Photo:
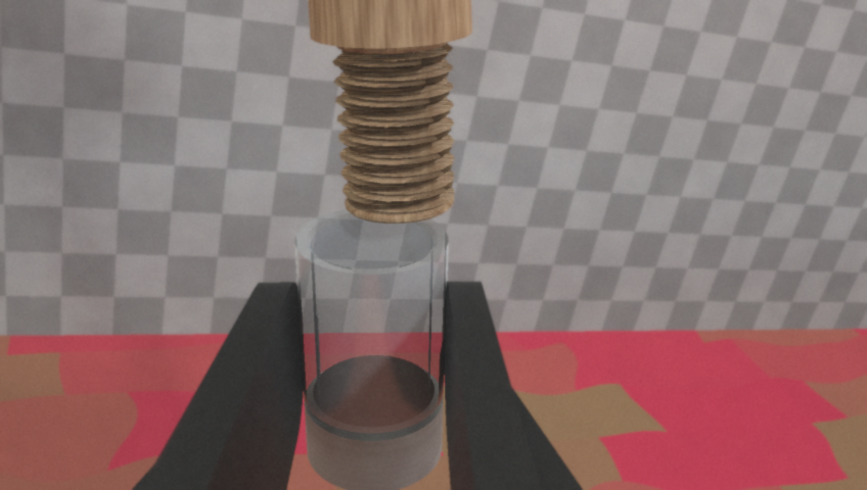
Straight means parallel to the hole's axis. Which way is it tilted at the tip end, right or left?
right
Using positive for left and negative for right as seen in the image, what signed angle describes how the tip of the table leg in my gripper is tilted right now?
-3°
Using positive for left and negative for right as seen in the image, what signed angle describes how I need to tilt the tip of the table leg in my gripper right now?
3°
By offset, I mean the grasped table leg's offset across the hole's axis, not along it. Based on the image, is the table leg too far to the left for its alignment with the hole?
No
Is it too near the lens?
No
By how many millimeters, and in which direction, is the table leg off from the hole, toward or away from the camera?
7 mm away from the camera
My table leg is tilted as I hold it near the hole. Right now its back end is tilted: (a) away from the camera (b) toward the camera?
a
